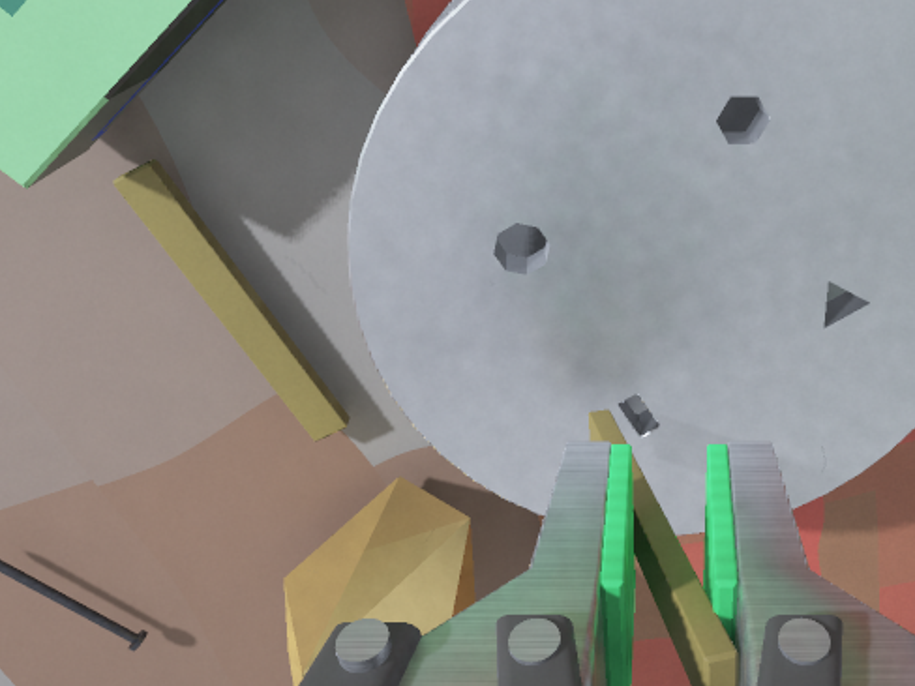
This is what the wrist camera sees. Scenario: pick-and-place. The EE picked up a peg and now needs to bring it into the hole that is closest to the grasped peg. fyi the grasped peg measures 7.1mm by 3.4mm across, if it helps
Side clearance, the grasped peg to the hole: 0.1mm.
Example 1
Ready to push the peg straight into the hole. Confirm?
No. Swing the peg's back end 9° left and 7° away from the camera, pivoting on its tip. Twist it 29° counterclockwise, as seen from its back end. Shift the peg 6 mm right and 3 mm away from the camera. Then push it straight in.
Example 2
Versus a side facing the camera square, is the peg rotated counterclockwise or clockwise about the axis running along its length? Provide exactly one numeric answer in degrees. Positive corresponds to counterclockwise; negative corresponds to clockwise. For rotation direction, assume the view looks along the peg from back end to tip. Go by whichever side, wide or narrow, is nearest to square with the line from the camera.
-20
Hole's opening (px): (638, 416)
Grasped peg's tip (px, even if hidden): (599, 430)
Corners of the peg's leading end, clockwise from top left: (590, 413), (607, 410), (609, 448), (592, 450)
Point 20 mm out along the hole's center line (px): (653, 492)
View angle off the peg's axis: 27°
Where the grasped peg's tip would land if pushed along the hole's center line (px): (597, 407)
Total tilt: 11°
